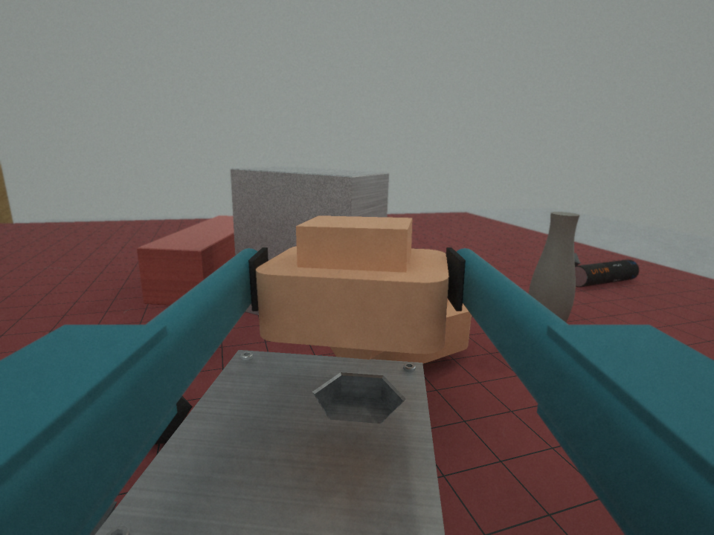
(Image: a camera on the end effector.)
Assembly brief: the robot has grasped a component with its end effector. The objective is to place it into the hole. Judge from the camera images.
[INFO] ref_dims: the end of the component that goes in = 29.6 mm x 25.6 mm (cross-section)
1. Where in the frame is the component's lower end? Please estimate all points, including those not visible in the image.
(358, 345)
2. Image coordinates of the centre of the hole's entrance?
(358, 395)
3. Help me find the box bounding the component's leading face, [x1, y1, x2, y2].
[328, 333, 387, 359]
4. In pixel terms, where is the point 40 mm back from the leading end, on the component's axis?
(358, 233)
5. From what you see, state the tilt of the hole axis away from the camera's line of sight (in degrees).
56.2°
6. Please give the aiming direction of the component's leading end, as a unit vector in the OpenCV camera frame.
[0.00, 0.97, 0.25]
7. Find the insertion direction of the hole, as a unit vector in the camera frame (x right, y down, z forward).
[-0.03, 0.96, 0.28]
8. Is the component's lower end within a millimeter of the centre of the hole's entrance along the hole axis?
No
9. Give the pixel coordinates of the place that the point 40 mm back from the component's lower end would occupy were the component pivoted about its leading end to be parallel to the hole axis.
(361, 234)
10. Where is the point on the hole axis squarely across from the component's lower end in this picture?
(360, 355)
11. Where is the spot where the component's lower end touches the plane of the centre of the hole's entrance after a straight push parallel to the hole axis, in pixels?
(356, 384)
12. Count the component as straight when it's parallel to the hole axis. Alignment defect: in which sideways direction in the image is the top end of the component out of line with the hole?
Left
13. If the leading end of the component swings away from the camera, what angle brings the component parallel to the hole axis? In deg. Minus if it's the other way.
1.9
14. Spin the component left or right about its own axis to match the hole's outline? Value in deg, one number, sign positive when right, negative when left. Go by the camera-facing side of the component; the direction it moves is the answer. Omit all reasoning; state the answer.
5.5
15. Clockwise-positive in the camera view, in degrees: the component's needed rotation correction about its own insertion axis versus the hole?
-5.5°
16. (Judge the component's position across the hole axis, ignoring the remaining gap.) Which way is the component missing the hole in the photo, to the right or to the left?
It's missing it to the left.
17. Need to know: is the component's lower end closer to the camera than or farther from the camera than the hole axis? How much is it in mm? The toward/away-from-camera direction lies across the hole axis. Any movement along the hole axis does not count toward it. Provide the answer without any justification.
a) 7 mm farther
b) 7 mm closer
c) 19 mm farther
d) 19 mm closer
a
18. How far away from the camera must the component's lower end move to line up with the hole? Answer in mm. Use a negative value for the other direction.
-7
